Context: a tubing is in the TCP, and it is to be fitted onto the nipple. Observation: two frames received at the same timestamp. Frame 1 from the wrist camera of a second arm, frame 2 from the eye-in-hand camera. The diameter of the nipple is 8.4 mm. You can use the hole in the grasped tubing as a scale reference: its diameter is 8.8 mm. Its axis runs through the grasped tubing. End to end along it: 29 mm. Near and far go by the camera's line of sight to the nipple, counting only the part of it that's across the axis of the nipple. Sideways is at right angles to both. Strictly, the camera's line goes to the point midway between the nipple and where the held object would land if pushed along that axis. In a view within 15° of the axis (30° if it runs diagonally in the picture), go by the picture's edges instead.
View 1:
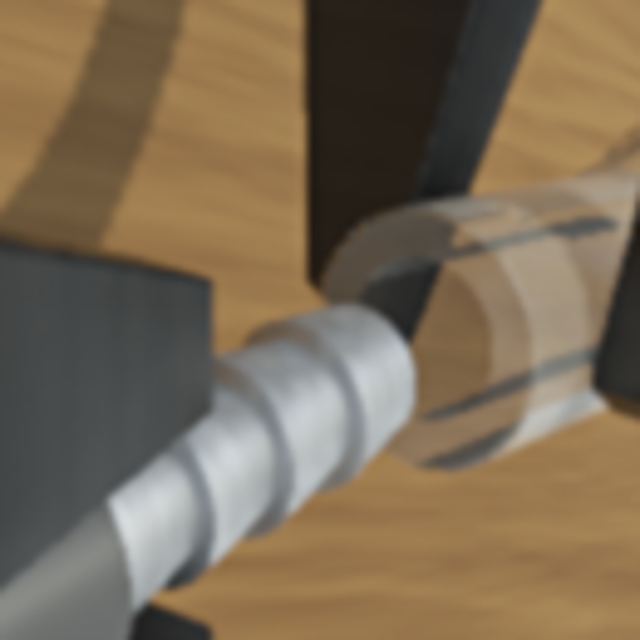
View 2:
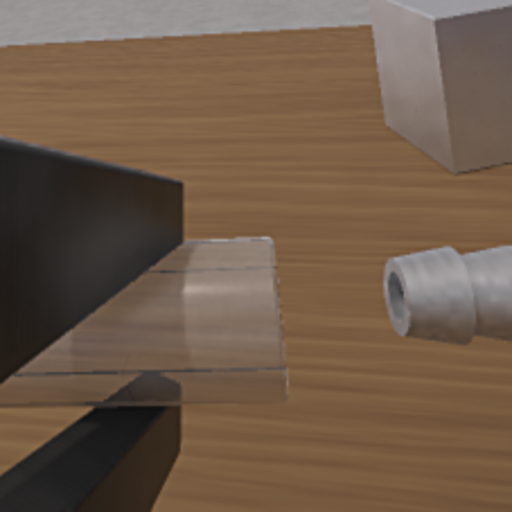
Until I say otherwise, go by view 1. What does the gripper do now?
Tilt the tubing's tail end 6 degrees toward the top of the picture and 13 degrees to the near side, pivoting on its leading end. Shift the tubing 3.9 mm to the near side. Then slide it straight on.
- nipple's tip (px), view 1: [362, 368]
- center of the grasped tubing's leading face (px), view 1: [422, 338]
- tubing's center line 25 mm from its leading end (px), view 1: [583, 289]
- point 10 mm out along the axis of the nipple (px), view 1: [463, 309]
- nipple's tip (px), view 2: [396, 296]
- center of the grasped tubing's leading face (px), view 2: [280, 316]
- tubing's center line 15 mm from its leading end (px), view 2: [127, 321]
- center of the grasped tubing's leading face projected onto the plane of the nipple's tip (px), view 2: [386, 314]
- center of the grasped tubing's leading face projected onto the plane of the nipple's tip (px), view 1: [317, 399]
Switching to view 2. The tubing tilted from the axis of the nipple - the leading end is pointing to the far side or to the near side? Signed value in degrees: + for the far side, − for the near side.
-14
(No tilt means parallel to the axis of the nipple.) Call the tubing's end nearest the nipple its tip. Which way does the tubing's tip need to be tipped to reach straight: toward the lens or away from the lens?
Away from the lens, by 14°.
